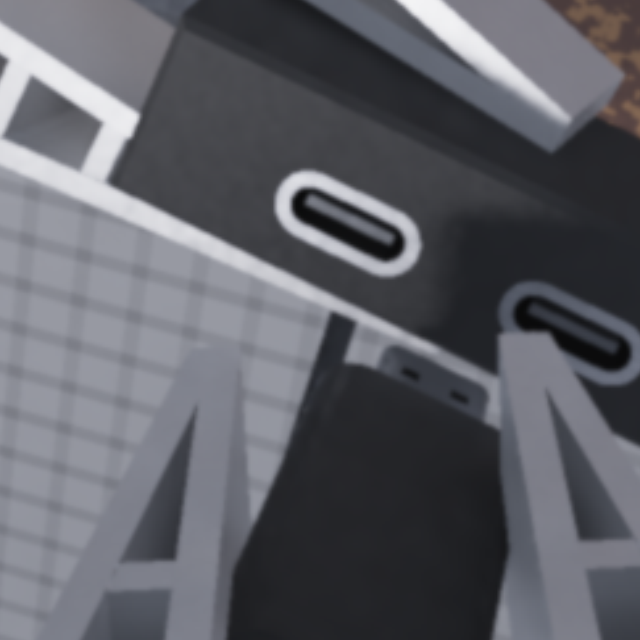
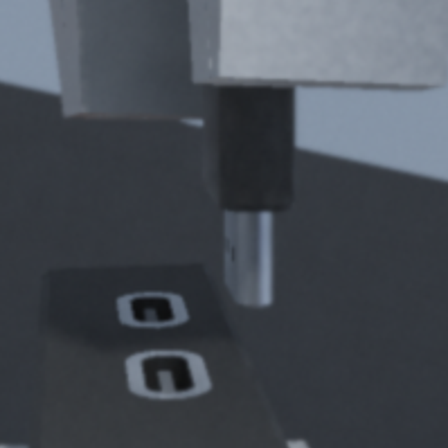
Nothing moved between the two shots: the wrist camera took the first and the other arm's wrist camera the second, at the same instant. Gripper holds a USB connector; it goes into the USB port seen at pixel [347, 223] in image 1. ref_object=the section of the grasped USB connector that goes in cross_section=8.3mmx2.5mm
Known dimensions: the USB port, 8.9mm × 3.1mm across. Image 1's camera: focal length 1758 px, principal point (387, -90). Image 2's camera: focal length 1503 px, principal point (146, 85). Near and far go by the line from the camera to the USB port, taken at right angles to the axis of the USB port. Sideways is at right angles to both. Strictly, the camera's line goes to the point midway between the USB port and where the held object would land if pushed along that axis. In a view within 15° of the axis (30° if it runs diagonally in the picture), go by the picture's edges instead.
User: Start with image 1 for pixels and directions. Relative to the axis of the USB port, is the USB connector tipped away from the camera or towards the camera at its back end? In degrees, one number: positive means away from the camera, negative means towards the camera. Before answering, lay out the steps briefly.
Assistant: If it were straight, the USB connector would be seen about 28° from end-on
It's seen about 28° from end-on
Its back end leans 28 - 28 = 0°
So: 0

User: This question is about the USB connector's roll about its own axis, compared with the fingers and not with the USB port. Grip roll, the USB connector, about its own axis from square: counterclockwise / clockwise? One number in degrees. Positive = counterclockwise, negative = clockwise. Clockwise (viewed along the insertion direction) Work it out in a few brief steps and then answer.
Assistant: Across its tip, its midline runs from (381, 352) to (488, 403)
Square in the fingers, that would run from (377, 374) to (493, 380)
So it's rolled about 25° clockwise
So: -25

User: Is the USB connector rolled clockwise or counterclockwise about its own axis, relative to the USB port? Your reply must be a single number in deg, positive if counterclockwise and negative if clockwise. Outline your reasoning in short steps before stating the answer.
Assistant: Across its tip, its midline runs from (381, 352) to (488, 403)
Matched to the USB port, that would run from (381, 351) to (487, 403)
So it's rolled about 0°
So: 0

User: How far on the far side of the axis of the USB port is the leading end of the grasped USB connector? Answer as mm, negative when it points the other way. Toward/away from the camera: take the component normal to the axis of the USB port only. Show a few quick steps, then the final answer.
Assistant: Image 1: tip at (434, 377), USB port at (347, 223)
Image 2: tip at (247, 295), USB port at (167, 373)
Let g be the gap along the axis, d the offset away from image 1's camera, and s the offset to the right in image 1
s ≈ 9.6 mm
In image 1 it looks 6.7 mm out along the axis: 0.41 g + 0.91 d - 0.09 s = 6.7
In image 2 it looks 5.3 mm out along the axis: 0.96 g + 0.03 d + 0.27 s = 5.3
Solving: g = 2.6 mm, d = 7.1 mm
So: 7.1

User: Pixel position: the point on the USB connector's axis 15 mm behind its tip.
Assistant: (399, 491)

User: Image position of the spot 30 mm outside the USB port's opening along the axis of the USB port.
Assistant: (244, 428)

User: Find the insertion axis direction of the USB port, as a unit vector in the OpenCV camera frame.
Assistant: [0.17, -0.20, 0.97]

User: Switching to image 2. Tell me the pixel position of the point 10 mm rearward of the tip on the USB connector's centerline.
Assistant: (247, 154)

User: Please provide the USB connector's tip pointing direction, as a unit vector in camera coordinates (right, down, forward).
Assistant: [0.01, 1.00, 0.08]

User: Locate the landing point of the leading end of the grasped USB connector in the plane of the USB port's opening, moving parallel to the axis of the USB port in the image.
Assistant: (248, 330)

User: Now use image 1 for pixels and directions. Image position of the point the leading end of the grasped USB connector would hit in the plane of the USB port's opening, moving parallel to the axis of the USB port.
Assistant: (439, 361)

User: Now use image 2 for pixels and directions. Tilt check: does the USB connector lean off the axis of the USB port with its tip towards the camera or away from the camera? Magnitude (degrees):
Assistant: 0°
